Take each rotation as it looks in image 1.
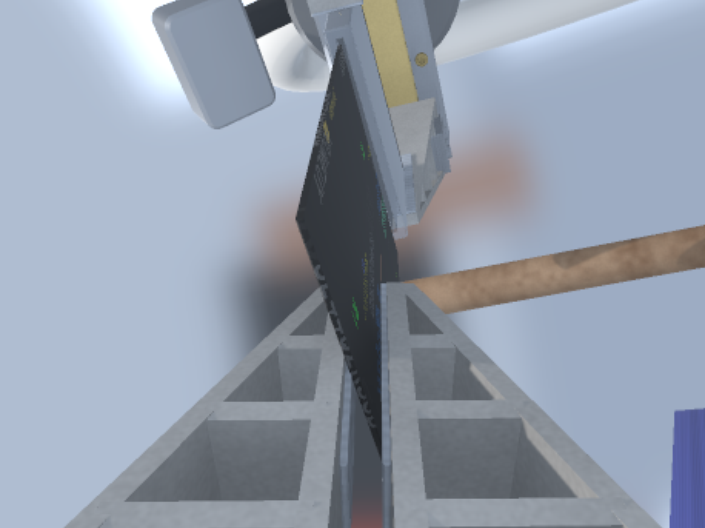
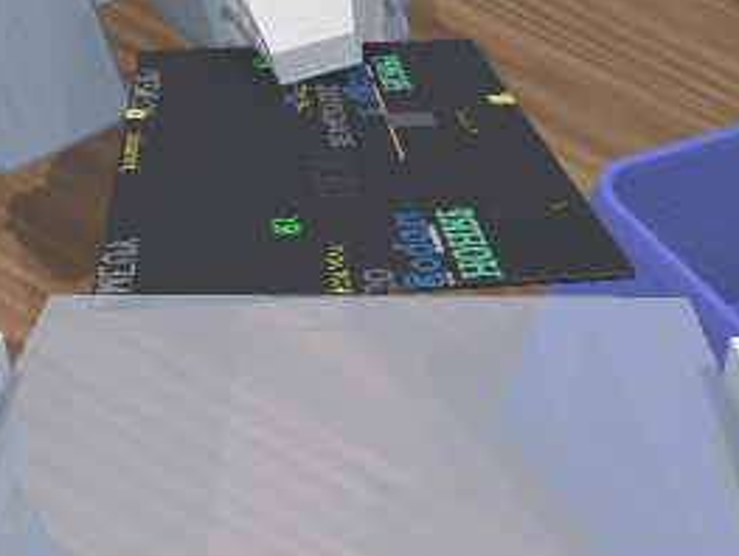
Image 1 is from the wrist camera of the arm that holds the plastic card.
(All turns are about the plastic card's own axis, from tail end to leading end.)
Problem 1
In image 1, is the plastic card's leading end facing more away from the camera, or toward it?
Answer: Away
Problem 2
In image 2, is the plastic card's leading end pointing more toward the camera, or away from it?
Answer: Toward
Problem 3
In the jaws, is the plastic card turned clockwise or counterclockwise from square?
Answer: Counterclockwise
